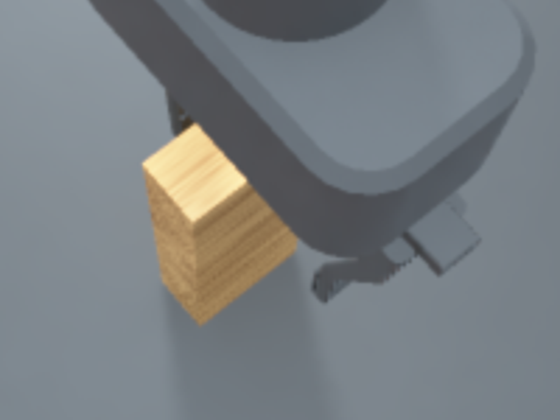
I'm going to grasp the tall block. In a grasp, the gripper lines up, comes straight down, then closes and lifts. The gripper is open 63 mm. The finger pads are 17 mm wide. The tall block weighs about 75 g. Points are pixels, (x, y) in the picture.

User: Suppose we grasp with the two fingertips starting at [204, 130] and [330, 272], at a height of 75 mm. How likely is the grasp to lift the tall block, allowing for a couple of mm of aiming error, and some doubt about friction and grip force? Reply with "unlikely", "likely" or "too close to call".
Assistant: likely
